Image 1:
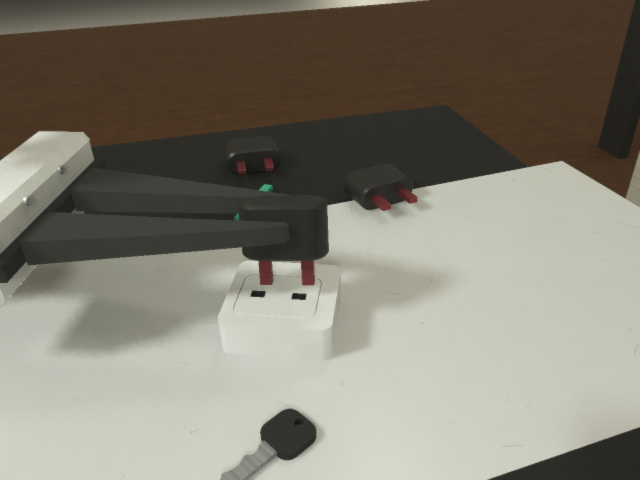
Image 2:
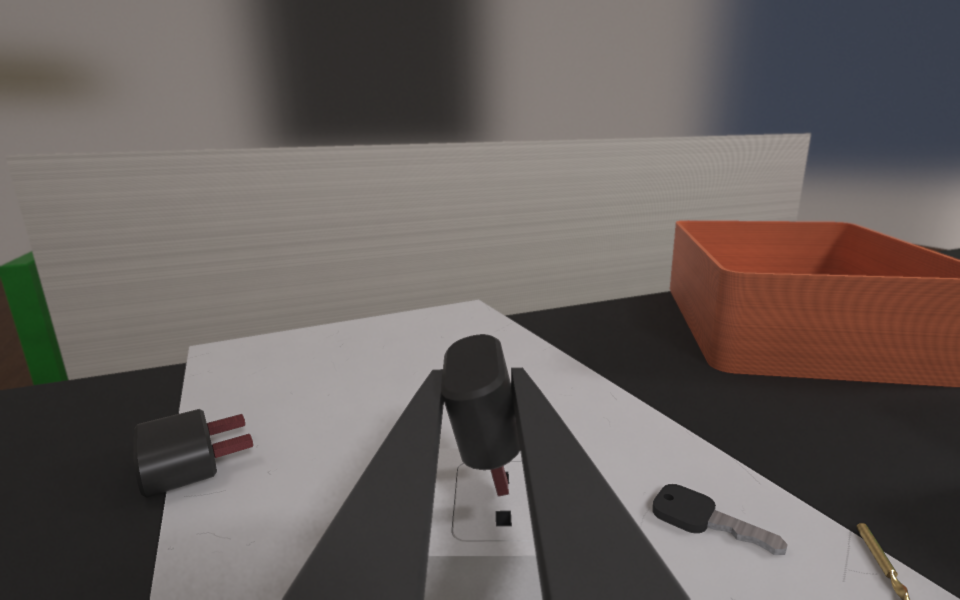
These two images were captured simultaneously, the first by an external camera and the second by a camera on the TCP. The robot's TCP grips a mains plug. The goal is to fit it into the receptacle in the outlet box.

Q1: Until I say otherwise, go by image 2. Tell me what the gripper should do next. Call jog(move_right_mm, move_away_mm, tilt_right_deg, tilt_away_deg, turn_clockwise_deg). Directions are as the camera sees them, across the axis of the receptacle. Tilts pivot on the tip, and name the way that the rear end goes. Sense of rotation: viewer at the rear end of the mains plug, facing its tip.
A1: jog(0.4, -5.3, 12, 3, 2)
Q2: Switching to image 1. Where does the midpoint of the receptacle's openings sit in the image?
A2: (278, 295)
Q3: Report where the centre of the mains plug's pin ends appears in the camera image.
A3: (287, 284)
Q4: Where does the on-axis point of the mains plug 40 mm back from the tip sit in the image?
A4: (282, 210)
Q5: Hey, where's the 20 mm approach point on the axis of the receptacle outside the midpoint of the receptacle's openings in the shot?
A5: (276, 264)
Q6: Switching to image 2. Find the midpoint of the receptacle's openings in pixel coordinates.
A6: (502, 496)
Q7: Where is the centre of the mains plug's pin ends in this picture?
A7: (501, 469)
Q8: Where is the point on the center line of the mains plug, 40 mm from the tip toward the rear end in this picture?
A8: (475, 374)
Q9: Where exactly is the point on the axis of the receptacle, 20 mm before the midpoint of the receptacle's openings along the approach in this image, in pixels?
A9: (502, 448)
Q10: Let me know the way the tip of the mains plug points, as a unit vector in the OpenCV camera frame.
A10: [0.23, 0.91, 0.33]
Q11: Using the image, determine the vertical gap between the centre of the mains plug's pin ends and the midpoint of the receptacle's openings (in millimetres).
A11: 7.6 mm
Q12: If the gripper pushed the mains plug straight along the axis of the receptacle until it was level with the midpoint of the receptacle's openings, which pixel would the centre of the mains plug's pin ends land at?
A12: (501, 487)
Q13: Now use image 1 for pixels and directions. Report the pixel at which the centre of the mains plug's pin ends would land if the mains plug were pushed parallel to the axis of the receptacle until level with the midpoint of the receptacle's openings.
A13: (288, 295)
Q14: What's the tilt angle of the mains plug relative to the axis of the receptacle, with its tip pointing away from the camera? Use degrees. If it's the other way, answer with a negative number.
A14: -12.7
